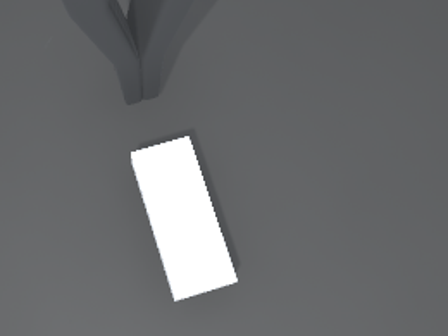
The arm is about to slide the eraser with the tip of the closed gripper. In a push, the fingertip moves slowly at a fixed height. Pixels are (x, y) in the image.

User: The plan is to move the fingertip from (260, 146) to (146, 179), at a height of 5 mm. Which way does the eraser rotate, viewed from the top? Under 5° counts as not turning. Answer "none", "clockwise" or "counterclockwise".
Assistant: counterclockwise
